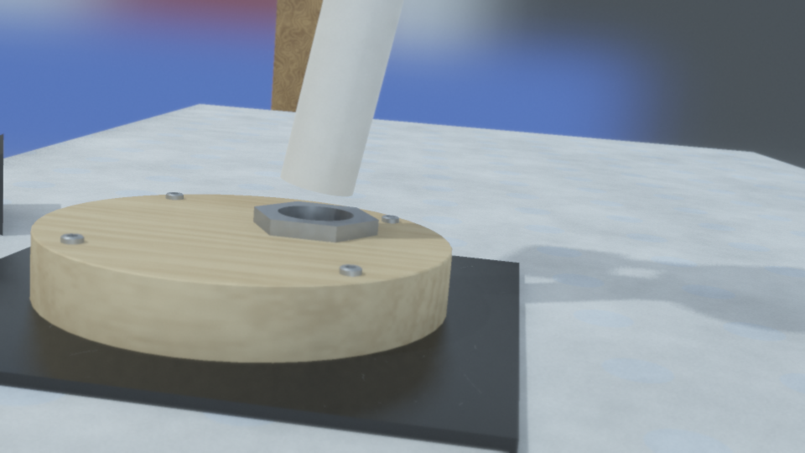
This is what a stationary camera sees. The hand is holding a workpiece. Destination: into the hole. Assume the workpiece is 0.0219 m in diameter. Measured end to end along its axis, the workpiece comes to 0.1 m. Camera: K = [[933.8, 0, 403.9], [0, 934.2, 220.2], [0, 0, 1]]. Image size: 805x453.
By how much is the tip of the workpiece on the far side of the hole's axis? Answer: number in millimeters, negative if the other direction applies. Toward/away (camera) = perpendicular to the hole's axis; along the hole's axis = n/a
-4.8

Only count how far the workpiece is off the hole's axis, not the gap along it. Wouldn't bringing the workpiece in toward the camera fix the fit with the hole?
No

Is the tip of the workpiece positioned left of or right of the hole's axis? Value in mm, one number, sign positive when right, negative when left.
-0.4

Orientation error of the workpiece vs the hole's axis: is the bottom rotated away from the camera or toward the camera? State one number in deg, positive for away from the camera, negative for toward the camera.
1

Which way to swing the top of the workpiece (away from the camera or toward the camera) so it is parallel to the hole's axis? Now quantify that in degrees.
1 deg away

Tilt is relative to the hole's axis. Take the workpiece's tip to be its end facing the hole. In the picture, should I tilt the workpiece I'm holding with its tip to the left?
No
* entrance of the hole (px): [316, 213]
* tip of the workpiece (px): [316, 185]
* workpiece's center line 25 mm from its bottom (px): [337, 102]
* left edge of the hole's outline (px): [277, 210]
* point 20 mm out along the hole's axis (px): [320, 146]
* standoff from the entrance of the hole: 9.2 mm
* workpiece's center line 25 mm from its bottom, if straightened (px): [322, 99]
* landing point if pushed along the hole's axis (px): [314, 216]
